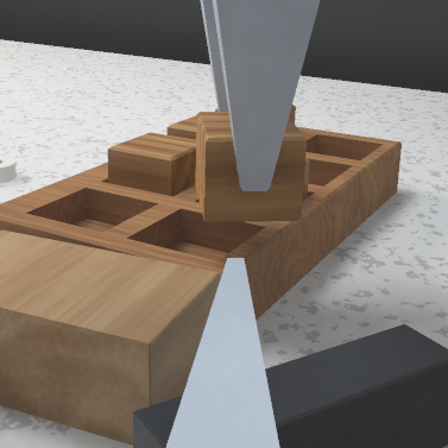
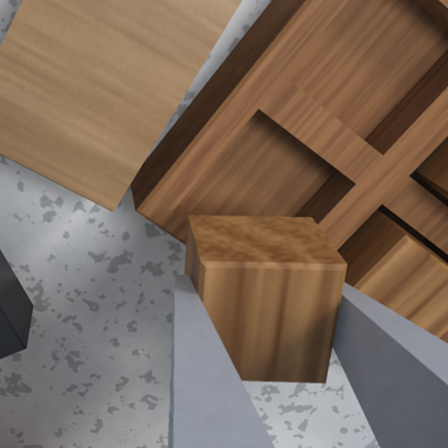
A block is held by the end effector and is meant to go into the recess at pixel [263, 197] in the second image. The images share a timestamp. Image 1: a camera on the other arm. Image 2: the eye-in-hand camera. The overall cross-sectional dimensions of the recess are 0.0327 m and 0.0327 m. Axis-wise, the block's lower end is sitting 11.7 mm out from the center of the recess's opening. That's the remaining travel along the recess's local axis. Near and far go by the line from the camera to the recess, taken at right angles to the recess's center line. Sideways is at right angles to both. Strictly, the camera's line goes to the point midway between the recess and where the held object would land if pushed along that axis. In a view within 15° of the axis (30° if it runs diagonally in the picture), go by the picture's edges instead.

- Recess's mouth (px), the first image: [197, 232]
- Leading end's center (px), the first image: [245, 204]
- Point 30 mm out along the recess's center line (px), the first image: [199, 141]
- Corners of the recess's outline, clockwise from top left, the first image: [126, 238], [181, 208], [265, 227], [217, 261]
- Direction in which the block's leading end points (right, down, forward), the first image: [-0.01, 0.94, 0.35]
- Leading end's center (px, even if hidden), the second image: [243, 268]
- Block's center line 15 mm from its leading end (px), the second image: [255, 300]
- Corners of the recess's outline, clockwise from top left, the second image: [258, 108], [356, 183], [268, 277], [172, 211]
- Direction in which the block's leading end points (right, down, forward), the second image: [0.05, -0.38, 0.93]
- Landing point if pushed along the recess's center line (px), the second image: [232, 248]
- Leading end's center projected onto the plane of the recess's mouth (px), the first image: [244, 239]
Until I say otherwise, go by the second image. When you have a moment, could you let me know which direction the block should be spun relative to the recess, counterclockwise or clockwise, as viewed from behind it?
Clockwise
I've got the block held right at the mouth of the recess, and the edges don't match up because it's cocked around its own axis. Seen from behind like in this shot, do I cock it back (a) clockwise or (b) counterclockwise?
a
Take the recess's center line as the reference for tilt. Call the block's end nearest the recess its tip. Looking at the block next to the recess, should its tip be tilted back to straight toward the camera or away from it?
Its tip should be tilted back toward the camera.
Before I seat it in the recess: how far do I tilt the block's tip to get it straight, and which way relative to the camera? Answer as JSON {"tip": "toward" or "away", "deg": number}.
{"tip": "toward", "deg": 2}
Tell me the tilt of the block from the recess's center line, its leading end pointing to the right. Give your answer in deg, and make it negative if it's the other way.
2
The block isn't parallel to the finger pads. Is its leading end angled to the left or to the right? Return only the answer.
Right
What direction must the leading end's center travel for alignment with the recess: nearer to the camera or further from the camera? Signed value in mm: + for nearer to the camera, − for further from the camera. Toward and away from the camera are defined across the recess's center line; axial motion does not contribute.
8
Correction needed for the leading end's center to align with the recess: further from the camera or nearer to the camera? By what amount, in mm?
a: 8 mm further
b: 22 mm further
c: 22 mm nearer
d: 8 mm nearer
d
